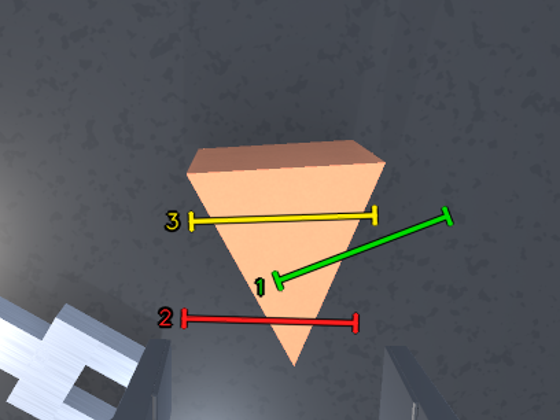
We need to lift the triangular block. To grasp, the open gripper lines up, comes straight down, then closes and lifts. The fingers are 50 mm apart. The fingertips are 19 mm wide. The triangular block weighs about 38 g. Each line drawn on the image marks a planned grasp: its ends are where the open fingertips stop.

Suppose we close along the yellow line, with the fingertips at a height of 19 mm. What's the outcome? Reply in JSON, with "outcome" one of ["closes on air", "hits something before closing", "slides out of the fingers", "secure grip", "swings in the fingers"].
{"outcome": "secure grip"}
